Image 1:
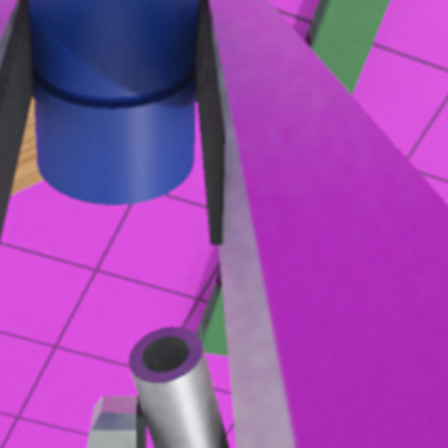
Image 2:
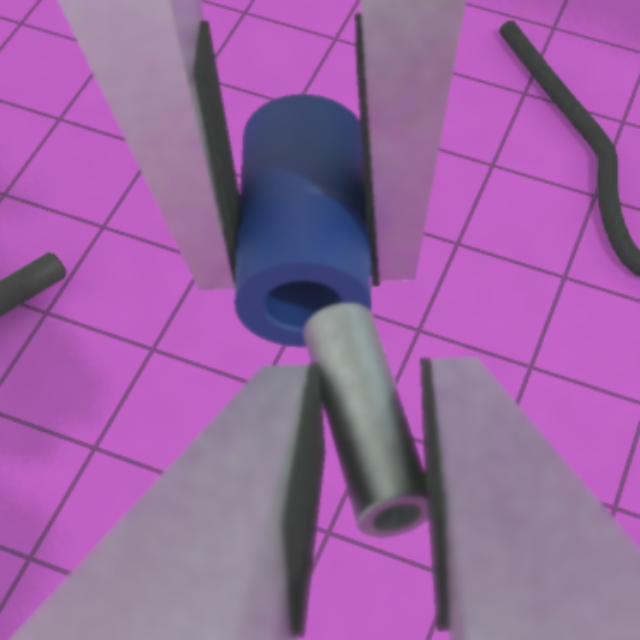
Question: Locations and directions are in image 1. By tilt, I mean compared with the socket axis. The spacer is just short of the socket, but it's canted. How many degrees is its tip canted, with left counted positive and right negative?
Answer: +13°
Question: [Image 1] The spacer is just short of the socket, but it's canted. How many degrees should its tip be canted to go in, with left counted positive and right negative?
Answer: -13°
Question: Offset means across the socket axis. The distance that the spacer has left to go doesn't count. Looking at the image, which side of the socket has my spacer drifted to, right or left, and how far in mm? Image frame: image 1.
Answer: Right, 6.0 mm
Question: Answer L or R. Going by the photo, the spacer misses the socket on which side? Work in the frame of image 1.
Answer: R
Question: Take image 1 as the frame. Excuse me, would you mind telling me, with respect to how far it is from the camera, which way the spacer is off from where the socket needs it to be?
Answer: Too near the camera
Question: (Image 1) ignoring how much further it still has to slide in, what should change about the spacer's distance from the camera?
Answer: make it farther
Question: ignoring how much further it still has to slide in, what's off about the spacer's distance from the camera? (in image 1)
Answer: it's too close
